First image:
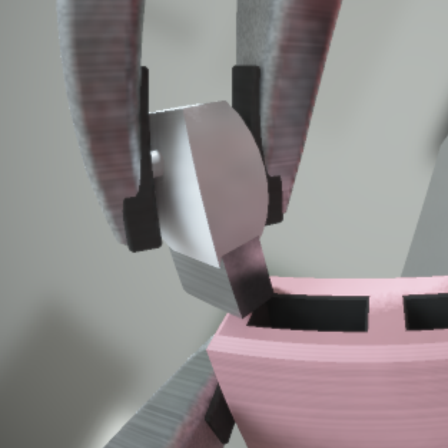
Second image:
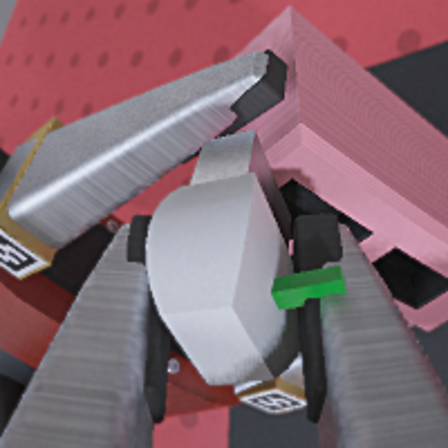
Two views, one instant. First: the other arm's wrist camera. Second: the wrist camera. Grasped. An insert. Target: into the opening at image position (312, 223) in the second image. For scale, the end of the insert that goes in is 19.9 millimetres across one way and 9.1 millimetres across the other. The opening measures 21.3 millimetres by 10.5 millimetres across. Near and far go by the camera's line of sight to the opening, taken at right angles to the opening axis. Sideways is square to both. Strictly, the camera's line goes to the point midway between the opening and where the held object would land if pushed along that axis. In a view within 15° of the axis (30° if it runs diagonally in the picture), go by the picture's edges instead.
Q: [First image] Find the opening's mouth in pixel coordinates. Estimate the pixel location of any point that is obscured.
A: (310, 311)
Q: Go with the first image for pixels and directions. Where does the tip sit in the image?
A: (227, 295)
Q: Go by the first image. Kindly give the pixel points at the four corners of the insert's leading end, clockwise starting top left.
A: (186, 292), (215, 275), (272, 296), (242, 319)
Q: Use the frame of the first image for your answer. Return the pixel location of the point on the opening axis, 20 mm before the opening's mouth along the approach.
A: (298, 217)
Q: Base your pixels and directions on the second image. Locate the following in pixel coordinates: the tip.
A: (249, 178)
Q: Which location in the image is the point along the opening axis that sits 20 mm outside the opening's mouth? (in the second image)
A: (319, 306)
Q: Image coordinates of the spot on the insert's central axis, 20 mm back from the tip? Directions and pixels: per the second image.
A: (236, 256)
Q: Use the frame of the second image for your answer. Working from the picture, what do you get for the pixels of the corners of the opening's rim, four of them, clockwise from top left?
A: (251, 211), (292, 181), (370, 233), (330, 260)
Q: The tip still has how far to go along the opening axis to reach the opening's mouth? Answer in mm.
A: 1 mm
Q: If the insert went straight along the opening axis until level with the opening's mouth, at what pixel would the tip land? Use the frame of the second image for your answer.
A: (249, 173)
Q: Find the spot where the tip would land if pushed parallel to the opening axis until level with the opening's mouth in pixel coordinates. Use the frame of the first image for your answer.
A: (228, 300)
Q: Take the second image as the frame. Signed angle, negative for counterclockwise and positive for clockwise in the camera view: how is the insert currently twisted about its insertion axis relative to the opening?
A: 28°
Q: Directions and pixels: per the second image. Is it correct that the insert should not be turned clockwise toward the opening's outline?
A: Yes
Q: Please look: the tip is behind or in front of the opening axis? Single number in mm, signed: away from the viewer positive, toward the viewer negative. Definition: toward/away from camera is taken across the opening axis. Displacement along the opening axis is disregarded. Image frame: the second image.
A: -14
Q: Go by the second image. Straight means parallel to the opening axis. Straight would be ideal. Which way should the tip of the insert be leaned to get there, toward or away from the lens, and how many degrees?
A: Toward the lens, 5°
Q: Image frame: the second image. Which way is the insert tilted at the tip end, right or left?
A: Right
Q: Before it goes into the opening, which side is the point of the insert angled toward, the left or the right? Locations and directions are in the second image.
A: It's angled toward the right.
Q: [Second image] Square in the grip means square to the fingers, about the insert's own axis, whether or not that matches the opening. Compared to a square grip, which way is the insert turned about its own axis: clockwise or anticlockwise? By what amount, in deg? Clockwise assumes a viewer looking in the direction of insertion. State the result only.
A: 19° anticlockwise
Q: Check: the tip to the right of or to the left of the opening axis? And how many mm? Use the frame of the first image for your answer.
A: 16 mm left
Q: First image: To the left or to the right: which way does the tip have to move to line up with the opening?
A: right
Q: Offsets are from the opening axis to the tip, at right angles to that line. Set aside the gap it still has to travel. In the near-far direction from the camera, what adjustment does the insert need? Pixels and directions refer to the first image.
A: Move it nearer the camera.
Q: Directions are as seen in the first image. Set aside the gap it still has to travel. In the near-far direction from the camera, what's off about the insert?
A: It's too far from the camera.
